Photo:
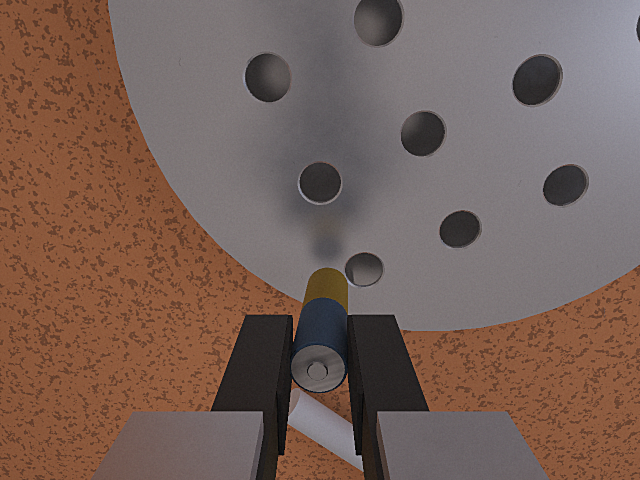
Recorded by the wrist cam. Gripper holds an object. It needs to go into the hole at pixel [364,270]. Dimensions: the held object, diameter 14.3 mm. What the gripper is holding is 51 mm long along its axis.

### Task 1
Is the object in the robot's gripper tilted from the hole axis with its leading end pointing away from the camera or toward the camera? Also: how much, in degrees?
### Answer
away, 6.8 deg

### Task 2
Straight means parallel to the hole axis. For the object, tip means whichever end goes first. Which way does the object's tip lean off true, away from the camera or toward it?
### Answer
Away

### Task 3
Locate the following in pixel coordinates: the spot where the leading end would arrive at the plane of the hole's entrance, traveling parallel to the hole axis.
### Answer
(327,266)

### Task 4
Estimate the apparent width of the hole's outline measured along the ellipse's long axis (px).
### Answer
38 px

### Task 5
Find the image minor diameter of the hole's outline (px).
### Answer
34 px

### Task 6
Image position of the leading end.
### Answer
(327,286)

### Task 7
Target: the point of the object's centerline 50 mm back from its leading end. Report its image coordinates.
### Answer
(317,368)

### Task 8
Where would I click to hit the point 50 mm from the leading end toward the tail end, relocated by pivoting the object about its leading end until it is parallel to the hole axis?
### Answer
(328,388)

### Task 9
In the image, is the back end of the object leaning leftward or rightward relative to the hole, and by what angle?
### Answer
Leftward, 2.2°

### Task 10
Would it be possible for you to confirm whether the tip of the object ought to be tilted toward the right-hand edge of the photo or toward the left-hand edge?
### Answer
It ought to be tilted toward the left-hand edge.

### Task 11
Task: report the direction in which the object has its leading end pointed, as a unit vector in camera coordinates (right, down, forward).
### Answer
[0.07, -0.29, 0.95]

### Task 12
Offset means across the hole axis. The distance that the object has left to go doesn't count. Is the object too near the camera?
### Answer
Yes

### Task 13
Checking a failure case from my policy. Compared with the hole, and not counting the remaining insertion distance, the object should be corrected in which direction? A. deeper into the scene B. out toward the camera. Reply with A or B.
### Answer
A

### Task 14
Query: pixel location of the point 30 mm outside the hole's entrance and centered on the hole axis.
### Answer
(371,314)

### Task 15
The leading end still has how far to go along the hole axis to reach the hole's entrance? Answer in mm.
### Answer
15.1 mm

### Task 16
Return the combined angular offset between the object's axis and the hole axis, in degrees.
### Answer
7.1 deg
